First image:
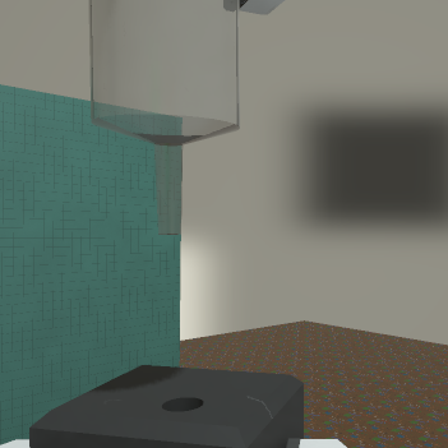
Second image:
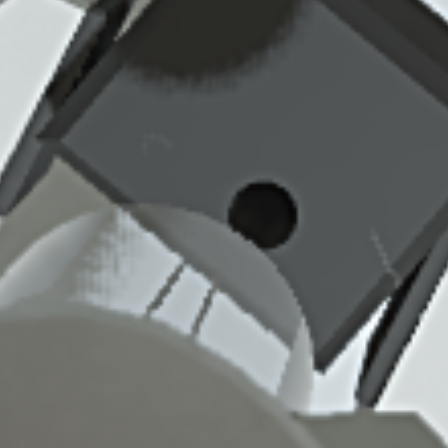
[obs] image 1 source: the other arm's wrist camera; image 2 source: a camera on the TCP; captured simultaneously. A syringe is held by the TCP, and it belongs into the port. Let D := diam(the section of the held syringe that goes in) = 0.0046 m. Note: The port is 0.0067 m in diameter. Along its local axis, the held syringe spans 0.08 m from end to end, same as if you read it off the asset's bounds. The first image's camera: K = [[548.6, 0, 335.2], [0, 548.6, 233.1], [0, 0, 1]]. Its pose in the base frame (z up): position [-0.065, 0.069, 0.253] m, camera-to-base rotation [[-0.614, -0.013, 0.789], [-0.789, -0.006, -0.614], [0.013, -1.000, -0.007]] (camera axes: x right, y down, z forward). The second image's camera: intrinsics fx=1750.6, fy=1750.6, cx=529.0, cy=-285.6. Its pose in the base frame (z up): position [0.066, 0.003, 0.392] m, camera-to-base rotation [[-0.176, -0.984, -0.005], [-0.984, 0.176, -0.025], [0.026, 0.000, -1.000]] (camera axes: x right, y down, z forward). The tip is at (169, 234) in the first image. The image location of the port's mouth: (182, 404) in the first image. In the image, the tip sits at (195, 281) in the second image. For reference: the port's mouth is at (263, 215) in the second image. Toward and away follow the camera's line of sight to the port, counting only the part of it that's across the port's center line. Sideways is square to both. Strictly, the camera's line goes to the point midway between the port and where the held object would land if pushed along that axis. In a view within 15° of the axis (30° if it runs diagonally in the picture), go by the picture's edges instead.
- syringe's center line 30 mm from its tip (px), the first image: (167, 53)
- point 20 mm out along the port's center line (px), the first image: (181, 284)
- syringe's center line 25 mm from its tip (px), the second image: (120, 415)
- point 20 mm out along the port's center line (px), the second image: (226, 290)
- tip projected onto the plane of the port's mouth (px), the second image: (252, 178)
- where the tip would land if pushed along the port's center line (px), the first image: (172, 398)
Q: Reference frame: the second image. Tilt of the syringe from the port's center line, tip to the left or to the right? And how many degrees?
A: 0 degrees
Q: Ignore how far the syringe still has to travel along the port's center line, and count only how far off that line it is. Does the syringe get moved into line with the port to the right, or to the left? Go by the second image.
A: right
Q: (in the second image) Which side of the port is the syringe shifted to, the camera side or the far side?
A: The camera side, 3 mm.
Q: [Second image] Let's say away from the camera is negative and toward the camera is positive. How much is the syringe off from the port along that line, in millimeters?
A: +3 mm
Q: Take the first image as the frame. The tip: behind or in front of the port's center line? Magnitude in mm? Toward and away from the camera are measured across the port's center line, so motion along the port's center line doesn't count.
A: behind, 3 mm
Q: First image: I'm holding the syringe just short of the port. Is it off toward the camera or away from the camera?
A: It's off away from the camera.
